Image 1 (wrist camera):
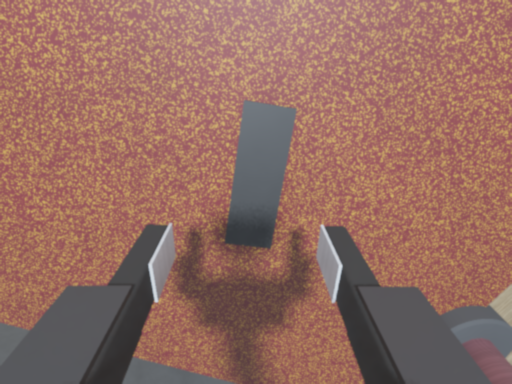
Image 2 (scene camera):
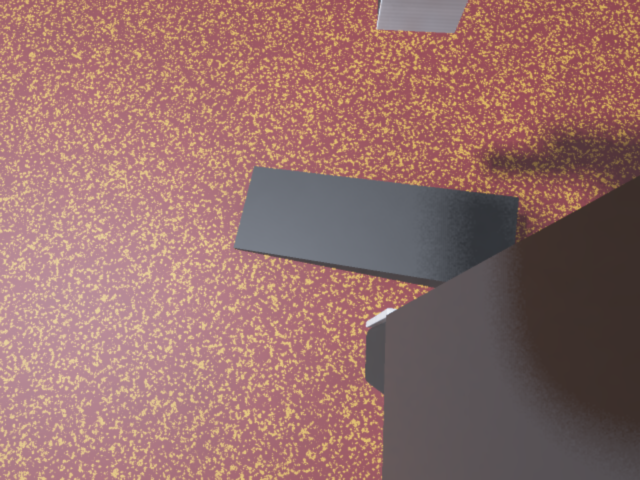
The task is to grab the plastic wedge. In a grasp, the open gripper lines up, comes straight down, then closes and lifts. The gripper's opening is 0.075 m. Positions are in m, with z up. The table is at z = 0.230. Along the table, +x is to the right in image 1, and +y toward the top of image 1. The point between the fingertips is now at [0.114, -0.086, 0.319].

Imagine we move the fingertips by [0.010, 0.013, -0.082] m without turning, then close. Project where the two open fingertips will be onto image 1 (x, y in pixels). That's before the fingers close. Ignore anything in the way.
[211, 164] and [307, 165]

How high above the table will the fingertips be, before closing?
0.007 m

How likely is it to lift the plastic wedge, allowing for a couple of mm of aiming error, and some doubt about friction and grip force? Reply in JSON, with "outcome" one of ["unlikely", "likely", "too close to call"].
{"outcome": "too close to call"}
